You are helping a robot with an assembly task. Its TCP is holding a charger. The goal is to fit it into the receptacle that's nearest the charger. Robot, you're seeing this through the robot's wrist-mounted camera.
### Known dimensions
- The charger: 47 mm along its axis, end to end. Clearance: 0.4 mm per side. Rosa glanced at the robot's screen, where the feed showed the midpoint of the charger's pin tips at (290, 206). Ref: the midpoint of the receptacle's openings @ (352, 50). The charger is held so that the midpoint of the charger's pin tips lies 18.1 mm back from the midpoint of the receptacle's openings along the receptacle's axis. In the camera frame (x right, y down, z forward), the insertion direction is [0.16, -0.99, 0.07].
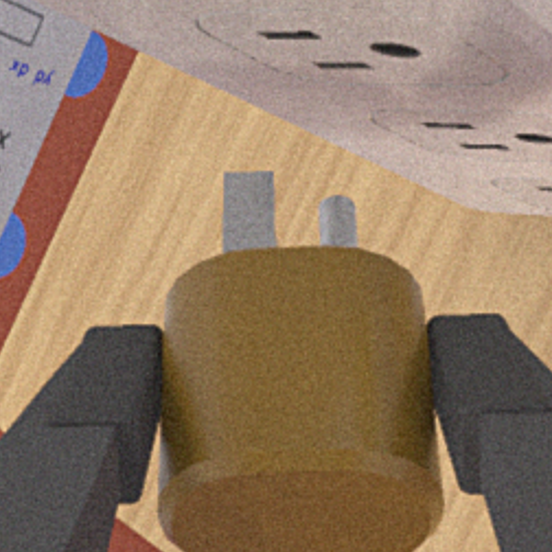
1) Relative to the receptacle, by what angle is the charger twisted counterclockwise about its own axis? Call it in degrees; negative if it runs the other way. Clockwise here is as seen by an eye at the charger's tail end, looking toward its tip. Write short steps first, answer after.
Across its tip, its midline runs from (227, 208) to (354, 204)
Matched to the receptacle, that would run from (236, 228) to (347, 183)
So it's rolled about 28° clockwise
Answer: -28
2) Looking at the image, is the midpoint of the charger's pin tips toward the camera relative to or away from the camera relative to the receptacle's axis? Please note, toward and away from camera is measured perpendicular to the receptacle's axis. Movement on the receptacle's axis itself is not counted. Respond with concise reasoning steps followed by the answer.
Tip at (290, 206), receptacle at (352, 50)
Gap along the axis ≈ 18.1 mm
Pushed straight in, it lands at (312, 68)
Its miss has a component of 23.9 px away from the camera
Scale that way ≈ 1.96 px/mm
Offset = 23.9 / 1.96 = 12.2 mm
Answer: Away
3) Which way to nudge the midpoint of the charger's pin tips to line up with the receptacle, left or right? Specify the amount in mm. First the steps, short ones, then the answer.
Tip at (290, 206), receptacle at (352, 50)
Gap along the axis ≈ 18.1 mm
Pushed straight in, it lands at (312, 68)
Its miss has a component of 36.6 px left
Scale that way ≈ 8.02 px/mm
Offset = 36.6 / 8.02 = 4.6 mm
Answer: Right, 4.6 mm
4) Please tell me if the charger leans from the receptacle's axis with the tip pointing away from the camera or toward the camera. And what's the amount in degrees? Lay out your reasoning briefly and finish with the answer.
If it were straight, the charger would be seen about 82° from end-on
It's seen about 48° from end-on
Its tail end leans 82 - 48 = 34° toward the camera, so its tip points away from the camera
Answer: Away, 34 deg
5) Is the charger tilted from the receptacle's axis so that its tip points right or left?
Left
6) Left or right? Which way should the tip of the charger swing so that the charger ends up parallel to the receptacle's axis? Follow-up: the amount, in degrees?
Right, 8 deg
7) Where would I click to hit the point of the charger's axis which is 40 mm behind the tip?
(299, 473)
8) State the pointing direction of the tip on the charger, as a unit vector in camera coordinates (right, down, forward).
[-0.01, -0.79, 0.62]
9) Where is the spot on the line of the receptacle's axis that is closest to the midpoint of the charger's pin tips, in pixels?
(329, 197)
